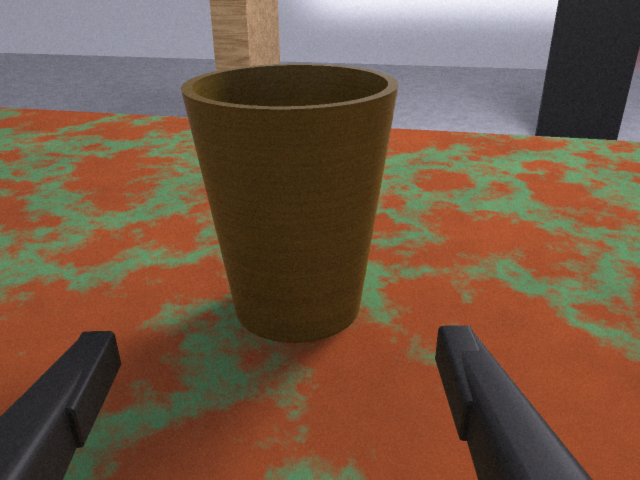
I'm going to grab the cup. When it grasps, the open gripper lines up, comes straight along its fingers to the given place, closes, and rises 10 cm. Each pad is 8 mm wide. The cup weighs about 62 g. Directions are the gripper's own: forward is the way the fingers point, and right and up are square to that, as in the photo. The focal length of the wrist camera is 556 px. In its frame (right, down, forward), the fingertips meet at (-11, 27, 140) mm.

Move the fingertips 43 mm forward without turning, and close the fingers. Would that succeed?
No

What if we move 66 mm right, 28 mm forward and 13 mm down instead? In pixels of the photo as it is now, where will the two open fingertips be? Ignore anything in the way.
(369, 322) and (627, 318)

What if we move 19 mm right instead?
(196, 346) and (512, 341)
